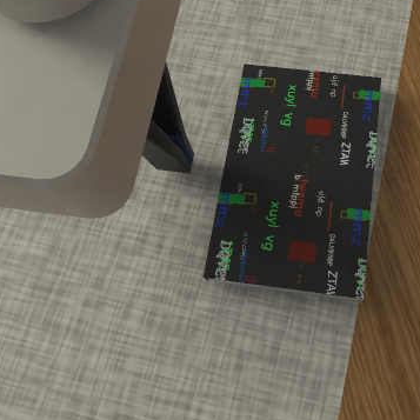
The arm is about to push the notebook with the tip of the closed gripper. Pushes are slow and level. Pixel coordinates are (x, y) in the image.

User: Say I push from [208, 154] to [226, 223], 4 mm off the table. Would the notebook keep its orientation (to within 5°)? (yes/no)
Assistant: no

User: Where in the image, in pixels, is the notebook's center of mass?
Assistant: [298, 174]

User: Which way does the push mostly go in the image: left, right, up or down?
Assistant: down
